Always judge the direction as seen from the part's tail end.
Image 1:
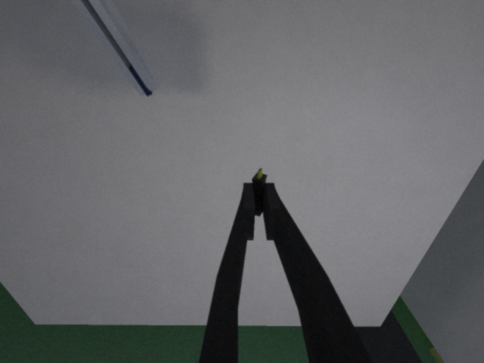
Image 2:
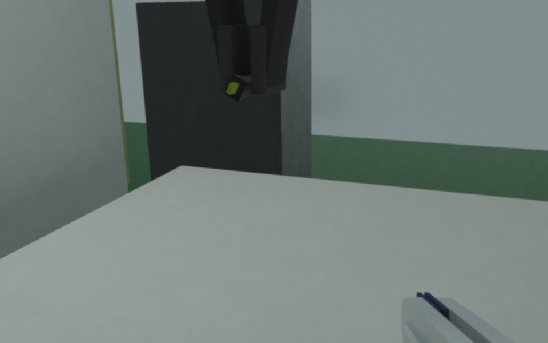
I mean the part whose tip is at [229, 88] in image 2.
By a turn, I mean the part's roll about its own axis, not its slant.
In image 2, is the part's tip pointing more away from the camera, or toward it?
toward

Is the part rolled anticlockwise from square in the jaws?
yes

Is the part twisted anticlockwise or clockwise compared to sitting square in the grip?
anticlockwise
